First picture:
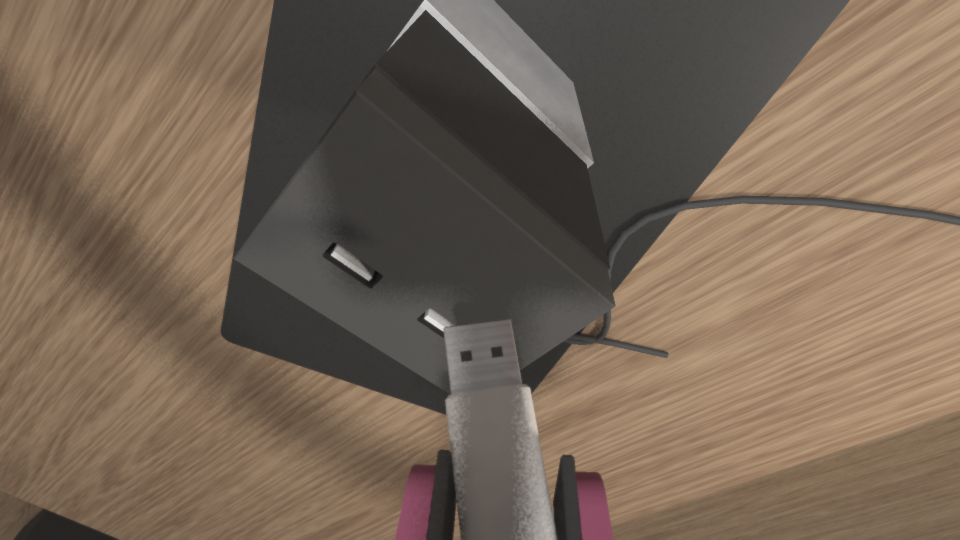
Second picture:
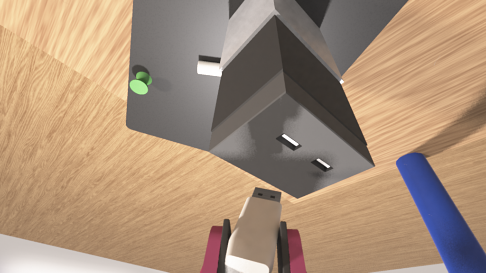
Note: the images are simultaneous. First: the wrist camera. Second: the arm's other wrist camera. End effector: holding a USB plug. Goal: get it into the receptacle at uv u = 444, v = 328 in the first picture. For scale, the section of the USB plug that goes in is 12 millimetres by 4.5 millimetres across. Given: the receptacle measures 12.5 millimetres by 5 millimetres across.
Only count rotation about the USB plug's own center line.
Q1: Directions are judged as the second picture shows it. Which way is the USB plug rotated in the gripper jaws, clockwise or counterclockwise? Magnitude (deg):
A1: Clockwise, 4 degrees

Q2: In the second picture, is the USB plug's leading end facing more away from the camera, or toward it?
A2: Away

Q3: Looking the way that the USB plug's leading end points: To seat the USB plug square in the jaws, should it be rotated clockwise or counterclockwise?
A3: Counterclockwise
